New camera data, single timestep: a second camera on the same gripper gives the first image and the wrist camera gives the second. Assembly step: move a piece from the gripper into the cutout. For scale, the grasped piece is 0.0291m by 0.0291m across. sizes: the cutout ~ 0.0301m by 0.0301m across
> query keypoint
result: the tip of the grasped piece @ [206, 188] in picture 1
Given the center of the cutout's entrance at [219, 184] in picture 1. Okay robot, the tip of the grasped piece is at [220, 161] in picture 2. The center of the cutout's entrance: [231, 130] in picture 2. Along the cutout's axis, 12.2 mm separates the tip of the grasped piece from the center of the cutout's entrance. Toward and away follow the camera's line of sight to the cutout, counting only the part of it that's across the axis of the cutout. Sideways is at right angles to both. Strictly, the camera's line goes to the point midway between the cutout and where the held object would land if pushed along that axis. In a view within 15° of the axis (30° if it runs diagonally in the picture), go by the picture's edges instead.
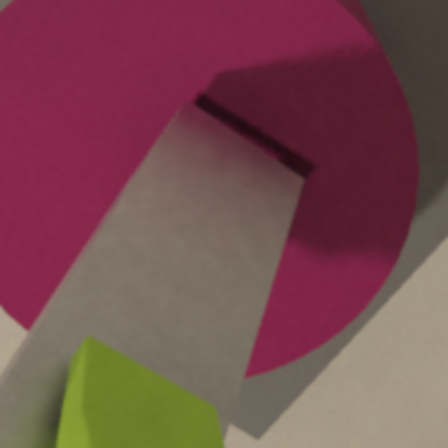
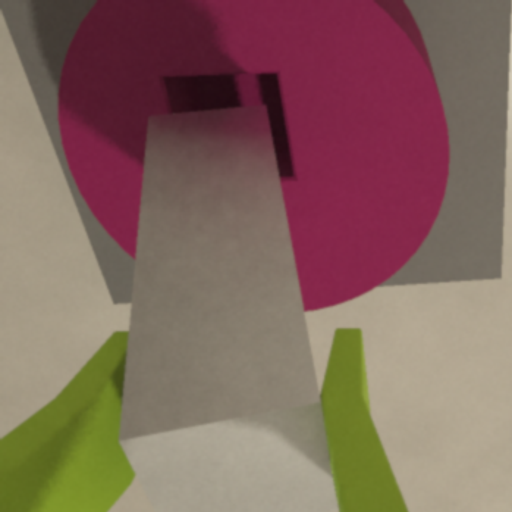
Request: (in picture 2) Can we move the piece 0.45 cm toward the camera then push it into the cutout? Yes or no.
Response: No. Tilt the piece's tail end 11° left, pivoting on its tip. Then make that move, and push it straight in.
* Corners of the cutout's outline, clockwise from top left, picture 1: [200, 95], [316, 167], [237, 266], [128, 199]
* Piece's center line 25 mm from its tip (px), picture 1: [177, 247]
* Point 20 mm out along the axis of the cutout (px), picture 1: [215, 220]
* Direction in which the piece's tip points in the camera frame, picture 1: [0.34, -0.49, 0.80]
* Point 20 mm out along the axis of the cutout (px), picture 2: [220, 158]
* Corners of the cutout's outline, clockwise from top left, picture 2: [162, 77], [276, 73], [294, 178], [190, 183]
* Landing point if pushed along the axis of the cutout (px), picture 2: [227, 144]
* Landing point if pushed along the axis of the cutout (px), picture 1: [209, 167]
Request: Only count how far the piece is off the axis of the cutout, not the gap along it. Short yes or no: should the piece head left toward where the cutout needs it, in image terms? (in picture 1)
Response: No
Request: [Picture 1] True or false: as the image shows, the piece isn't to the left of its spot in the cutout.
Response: False
